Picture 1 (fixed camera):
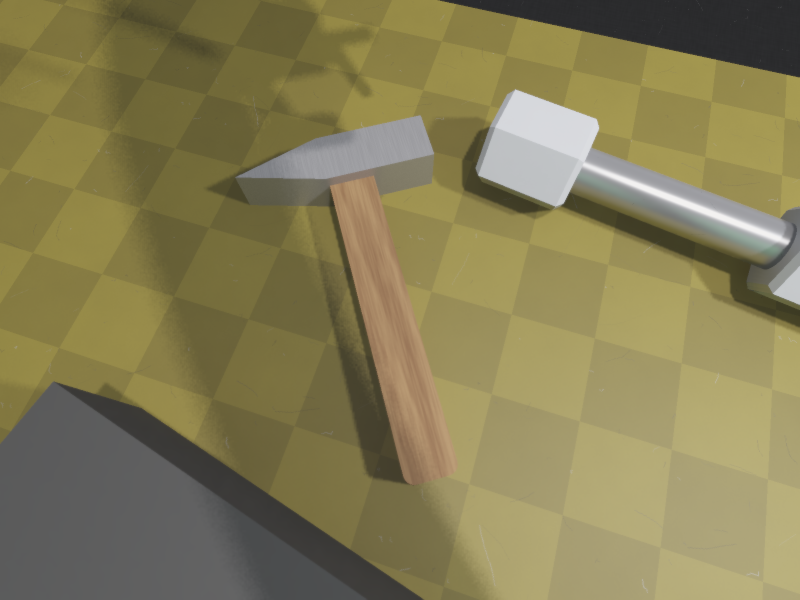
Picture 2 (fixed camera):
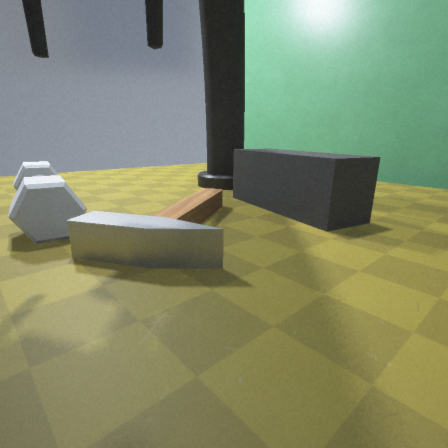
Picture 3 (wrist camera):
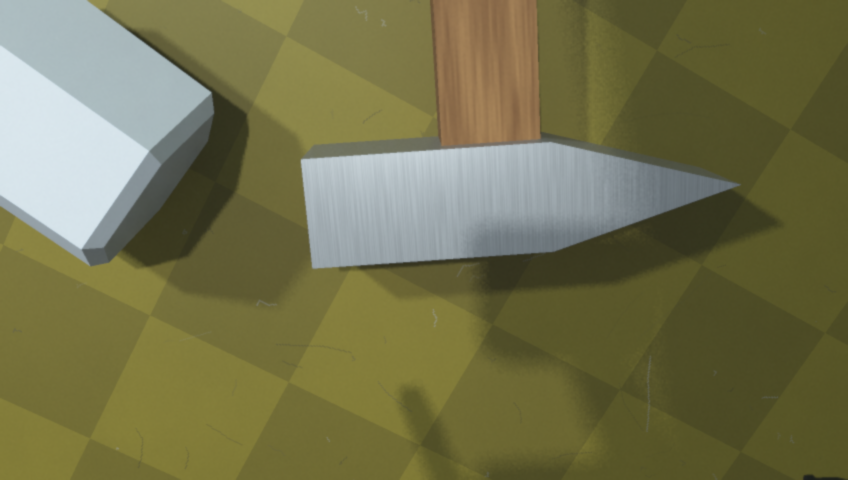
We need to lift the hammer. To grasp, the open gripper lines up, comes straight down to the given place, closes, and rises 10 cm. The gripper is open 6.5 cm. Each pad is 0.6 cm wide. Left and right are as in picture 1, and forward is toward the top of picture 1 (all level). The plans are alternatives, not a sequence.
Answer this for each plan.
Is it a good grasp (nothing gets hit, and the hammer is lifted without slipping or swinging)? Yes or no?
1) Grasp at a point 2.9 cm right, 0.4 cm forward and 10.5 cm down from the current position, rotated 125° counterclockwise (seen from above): No
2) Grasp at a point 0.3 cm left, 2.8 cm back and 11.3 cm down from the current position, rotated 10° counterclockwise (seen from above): No
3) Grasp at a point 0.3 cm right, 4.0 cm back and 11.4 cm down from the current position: Yes
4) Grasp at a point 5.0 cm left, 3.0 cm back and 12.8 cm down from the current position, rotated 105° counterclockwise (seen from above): No
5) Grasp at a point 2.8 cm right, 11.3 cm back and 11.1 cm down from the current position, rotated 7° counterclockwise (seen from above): No
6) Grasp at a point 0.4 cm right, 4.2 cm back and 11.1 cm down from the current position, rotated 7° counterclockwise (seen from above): Yes
